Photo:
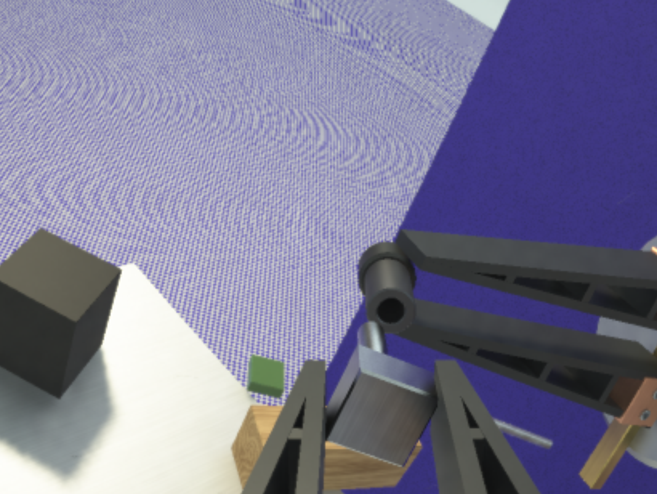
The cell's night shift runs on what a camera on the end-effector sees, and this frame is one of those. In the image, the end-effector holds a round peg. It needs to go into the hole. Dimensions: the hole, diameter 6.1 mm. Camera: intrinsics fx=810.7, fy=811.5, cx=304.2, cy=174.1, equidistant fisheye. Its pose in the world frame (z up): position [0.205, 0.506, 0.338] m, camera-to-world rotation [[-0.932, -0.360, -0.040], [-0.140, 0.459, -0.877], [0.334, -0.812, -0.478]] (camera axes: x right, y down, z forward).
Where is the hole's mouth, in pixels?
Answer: (391, 311)
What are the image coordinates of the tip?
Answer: (370, 332)
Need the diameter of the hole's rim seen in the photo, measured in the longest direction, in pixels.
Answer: 28
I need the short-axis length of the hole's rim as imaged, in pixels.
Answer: 25
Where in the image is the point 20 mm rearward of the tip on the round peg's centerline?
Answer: (376, 375)
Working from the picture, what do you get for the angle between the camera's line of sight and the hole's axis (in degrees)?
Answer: 24
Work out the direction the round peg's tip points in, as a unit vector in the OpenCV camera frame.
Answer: [0.02, -0.22, 0.97]
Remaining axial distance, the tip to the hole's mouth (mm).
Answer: 6.7 mm
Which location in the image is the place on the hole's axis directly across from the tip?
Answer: (392, 324)
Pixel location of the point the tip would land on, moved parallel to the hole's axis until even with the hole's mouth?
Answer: (370, 320)
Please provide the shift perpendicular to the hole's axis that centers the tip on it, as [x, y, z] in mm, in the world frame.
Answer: [-3.5, -0.9, 3.5]
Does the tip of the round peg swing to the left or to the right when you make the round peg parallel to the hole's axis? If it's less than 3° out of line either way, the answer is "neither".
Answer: neither
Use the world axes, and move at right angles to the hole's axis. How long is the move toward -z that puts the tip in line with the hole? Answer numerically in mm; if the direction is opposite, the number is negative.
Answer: -3.5
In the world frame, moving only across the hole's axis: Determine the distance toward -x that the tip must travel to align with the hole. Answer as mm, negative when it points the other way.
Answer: 3.5
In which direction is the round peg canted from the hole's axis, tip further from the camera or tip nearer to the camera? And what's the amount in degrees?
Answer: 1° further
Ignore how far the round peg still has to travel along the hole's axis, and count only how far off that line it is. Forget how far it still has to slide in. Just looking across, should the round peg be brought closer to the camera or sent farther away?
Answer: closer
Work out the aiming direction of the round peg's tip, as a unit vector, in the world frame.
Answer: [0.02, -0.96, -0.28]
